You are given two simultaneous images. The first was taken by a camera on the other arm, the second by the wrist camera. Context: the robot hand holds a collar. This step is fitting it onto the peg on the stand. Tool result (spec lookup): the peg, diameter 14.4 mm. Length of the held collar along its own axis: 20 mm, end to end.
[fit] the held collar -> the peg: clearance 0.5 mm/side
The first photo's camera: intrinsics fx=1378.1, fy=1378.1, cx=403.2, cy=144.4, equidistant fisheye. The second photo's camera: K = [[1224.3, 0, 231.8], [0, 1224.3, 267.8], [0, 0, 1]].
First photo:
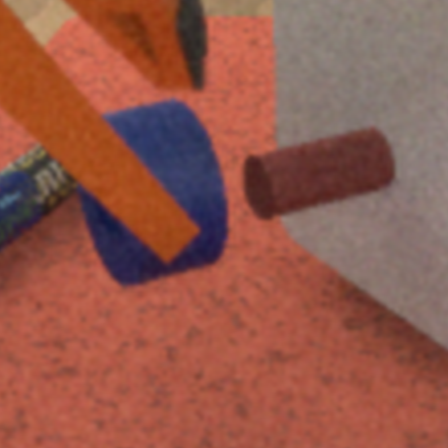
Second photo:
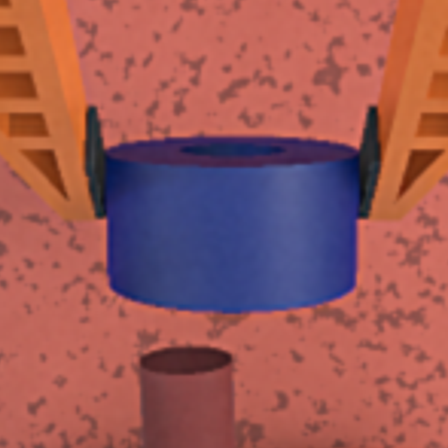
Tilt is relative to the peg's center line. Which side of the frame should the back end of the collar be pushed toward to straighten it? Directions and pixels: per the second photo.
Left
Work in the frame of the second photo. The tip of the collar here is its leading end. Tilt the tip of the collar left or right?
Right
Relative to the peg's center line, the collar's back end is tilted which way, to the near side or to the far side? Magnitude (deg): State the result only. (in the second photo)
Far side, 1°
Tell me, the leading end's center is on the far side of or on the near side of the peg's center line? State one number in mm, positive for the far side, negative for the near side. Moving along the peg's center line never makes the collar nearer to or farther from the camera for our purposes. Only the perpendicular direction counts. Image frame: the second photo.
-1.8
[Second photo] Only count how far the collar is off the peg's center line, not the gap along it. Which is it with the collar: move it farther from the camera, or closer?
Move it farther from the camera, 1.8 mm.
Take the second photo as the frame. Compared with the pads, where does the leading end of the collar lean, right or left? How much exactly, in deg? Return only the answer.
0°
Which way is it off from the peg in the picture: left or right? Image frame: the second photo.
Right
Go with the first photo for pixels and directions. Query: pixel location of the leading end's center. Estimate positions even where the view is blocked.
(190, 182)
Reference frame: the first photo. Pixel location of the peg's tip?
(257, 188)
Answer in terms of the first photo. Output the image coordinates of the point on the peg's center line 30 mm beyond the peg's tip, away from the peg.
(130, 219)
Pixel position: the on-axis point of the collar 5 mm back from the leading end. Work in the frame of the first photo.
(169, 187)
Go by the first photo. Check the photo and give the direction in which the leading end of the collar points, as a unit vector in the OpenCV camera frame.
[0.83, -0.21, 0.51]
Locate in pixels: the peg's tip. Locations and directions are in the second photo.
(185, 359)
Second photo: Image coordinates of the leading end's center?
(232, 282)
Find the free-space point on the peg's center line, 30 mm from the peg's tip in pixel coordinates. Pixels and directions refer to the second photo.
(178, 163)
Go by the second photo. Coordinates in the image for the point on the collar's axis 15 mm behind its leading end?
(232, 181)
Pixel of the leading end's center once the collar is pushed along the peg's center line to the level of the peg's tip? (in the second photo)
(234, 361)
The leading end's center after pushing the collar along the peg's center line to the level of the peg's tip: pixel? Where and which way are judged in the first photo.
(240, 170)
